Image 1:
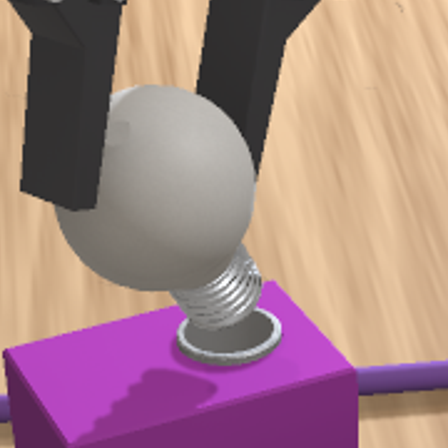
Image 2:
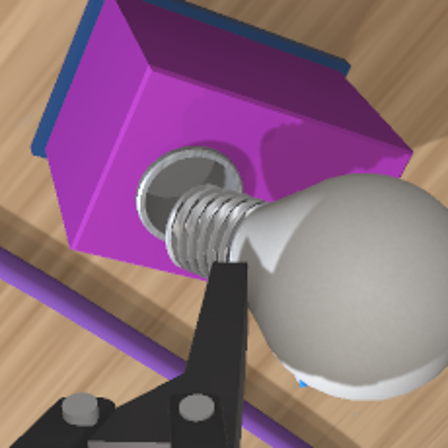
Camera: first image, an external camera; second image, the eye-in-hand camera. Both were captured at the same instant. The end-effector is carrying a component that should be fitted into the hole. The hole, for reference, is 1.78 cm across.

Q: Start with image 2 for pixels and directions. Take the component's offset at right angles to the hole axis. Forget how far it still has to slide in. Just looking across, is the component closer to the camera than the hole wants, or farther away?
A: farther away
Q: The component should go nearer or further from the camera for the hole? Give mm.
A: Nearer, 1.4 mm.
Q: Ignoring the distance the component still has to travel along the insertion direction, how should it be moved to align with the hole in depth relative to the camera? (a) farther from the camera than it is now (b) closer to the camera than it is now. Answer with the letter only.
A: b
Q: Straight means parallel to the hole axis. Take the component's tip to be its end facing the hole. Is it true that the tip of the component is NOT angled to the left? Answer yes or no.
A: no
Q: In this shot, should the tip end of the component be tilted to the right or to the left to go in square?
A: It should be tilted to the right.
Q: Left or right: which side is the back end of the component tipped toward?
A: Right
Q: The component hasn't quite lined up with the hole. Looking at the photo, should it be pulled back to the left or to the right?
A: It should be pulled back to the right.
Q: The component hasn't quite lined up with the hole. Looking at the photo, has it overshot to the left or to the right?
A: It has overshot to the left.
